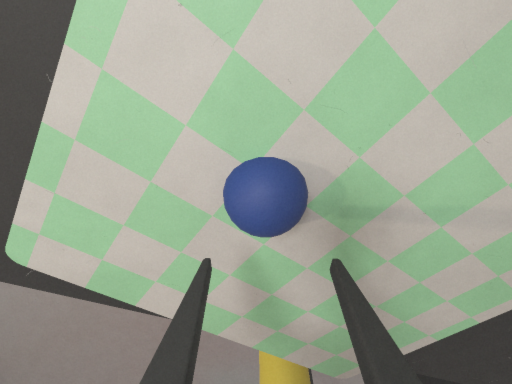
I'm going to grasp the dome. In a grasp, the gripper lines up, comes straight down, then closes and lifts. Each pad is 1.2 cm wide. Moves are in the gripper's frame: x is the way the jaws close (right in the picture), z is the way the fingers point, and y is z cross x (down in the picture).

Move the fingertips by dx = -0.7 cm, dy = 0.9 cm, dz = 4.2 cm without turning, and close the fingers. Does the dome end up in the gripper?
No
